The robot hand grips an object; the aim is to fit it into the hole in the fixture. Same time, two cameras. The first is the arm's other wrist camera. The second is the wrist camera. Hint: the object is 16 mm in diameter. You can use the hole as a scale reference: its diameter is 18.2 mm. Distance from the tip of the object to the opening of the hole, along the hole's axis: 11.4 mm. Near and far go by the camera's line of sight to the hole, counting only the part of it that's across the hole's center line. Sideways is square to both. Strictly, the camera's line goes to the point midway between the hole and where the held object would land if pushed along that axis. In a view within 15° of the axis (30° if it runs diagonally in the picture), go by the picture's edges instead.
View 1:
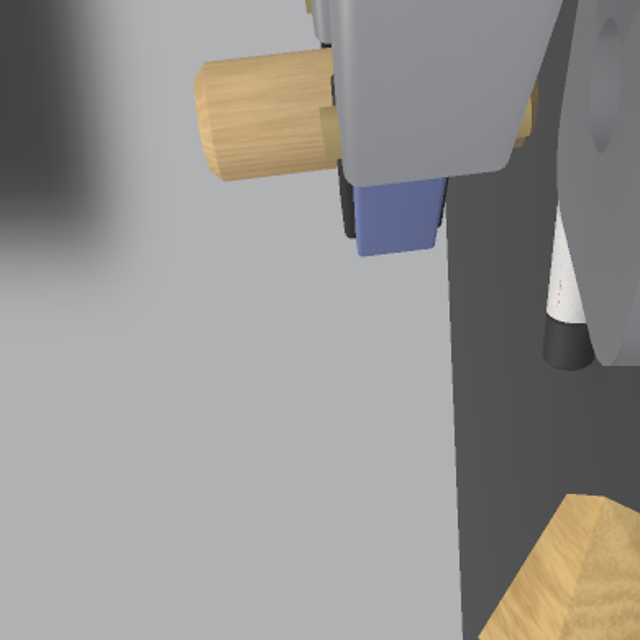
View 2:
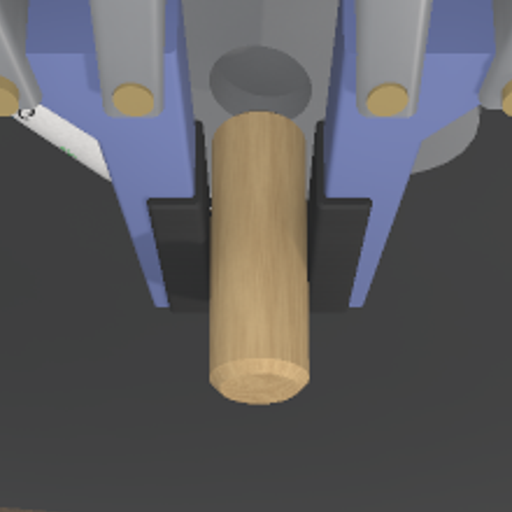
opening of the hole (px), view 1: [604, 86]
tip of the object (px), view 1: [527, 86]
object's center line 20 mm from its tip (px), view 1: [387, 102]
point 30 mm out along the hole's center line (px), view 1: [395, 88]
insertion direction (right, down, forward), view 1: [1.00, -0.01, 0.01]
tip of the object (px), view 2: [258, 136]
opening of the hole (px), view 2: [260, 87]
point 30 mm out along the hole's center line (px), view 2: [239, 239]
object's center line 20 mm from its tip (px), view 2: [258, 242]
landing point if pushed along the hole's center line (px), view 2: [266, 80]
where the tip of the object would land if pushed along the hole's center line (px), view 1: [608, 85]
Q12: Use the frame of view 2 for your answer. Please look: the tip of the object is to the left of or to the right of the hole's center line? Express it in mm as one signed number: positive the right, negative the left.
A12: 0.9
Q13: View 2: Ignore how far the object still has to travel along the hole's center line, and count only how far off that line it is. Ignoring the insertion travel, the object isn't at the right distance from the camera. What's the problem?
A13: It's too close to the camera.
